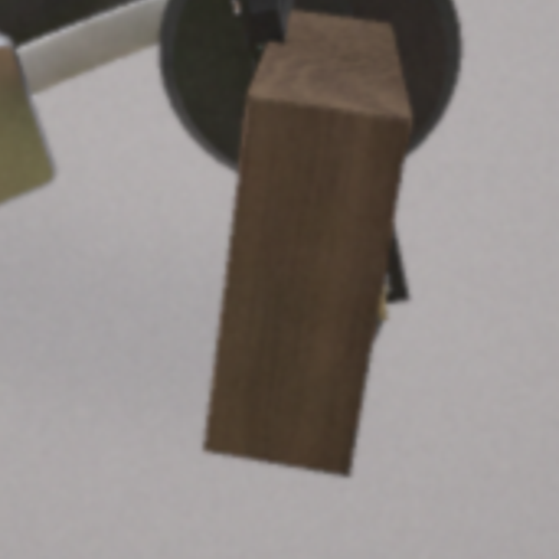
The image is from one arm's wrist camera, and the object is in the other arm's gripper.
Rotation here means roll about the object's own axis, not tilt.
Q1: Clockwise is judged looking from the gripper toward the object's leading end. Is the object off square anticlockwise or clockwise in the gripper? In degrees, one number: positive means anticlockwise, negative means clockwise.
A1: 20

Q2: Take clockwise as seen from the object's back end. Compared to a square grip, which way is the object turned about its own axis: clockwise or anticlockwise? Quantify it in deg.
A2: Anticlockwise, 20°

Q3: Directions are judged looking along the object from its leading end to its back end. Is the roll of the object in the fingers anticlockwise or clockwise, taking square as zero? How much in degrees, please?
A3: Clockwise, 20°
